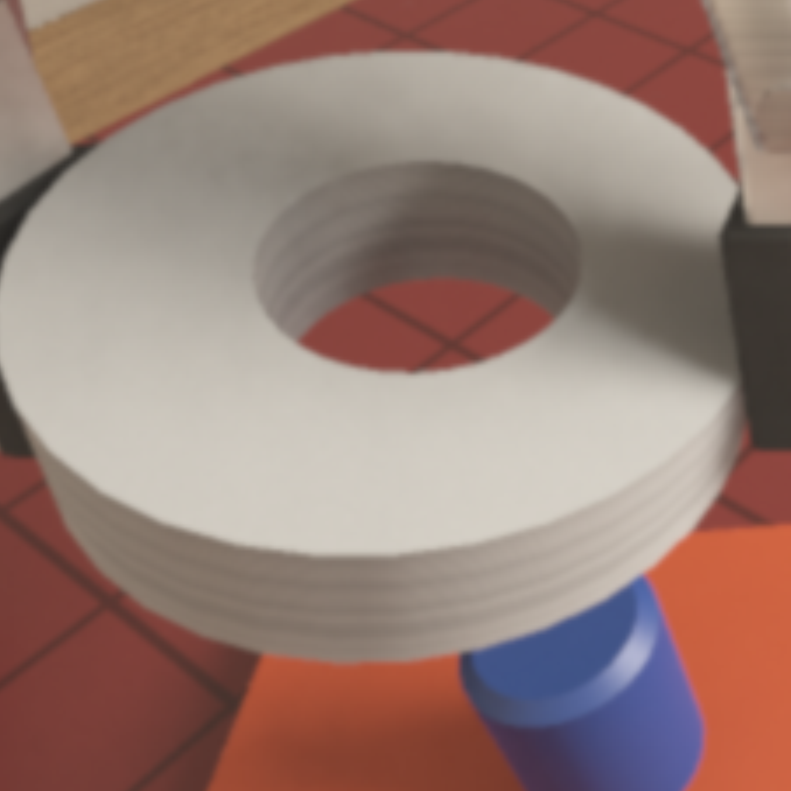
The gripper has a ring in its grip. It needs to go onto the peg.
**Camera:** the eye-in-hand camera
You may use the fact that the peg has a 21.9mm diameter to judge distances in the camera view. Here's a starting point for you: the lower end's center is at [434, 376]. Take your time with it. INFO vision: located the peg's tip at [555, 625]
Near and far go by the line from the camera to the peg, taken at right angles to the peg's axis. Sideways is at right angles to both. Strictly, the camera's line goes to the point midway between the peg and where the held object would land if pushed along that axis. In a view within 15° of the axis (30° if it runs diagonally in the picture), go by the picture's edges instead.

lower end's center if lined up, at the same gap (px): [434, 378]
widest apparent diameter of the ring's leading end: 705 px
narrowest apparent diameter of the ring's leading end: 486 px
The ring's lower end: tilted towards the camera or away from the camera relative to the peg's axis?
away
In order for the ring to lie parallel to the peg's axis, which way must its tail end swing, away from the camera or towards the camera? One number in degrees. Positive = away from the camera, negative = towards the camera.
10
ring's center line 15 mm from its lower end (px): [425, 261]
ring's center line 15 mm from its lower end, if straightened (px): [375, 254]
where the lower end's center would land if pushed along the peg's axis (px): [555, 622]
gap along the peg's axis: 41 mm
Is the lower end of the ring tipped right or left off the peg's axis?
left
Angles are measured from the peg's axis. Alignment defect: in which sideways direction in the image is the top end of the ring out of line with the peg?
Right
